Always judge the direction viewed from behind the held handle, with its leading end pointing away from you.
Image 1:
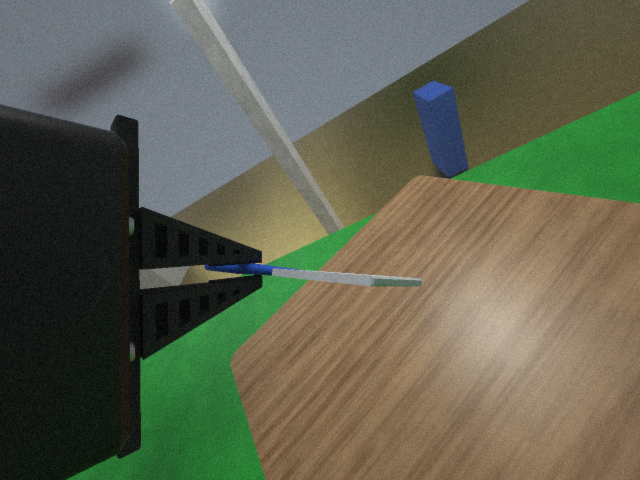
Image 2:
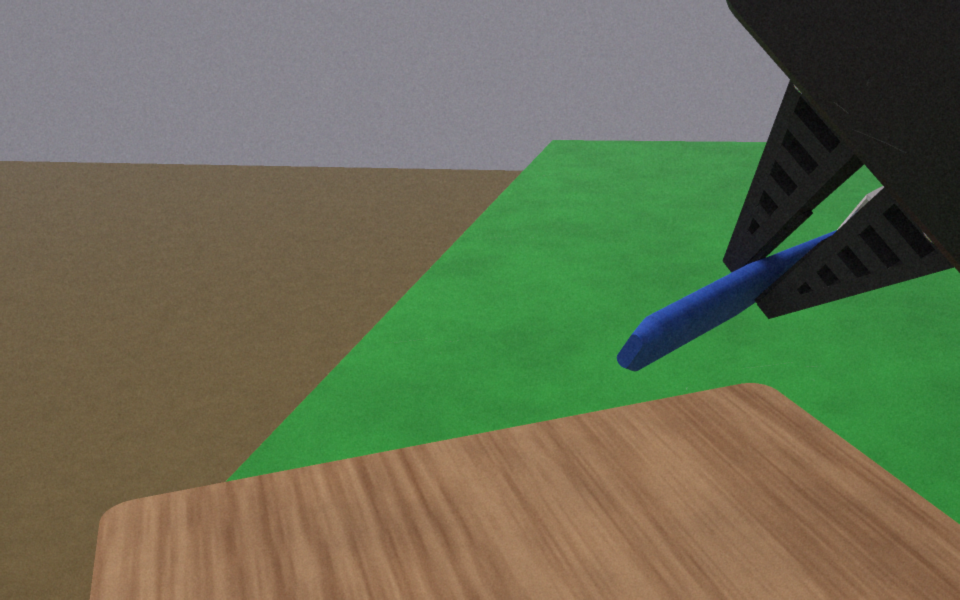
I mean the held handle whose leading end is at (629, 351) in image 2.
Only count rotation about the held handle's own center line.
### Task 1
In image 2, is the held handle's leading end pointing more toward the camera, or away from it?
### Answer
Toward
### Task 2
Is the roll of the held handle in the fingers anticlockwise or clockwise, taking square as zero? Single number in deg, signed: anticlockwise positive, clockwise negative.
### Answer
-8
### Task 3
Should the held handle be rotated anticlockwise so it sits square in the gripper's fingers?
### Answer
Yes
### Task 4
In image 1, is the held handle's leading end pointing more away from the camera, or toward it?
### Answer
Away
